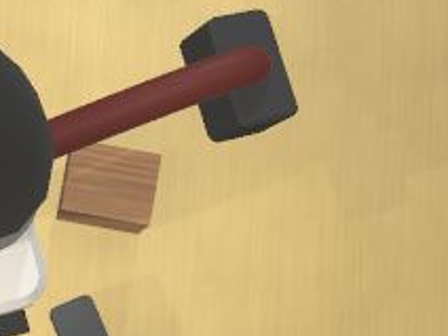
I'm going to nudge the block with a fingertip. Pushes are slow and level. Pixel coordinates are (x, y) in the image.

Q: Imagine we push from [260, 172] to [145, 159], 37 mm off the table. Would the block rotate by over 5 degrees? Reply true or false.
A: true

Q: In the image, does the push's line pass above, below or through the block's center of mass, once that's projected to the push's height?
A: Above it
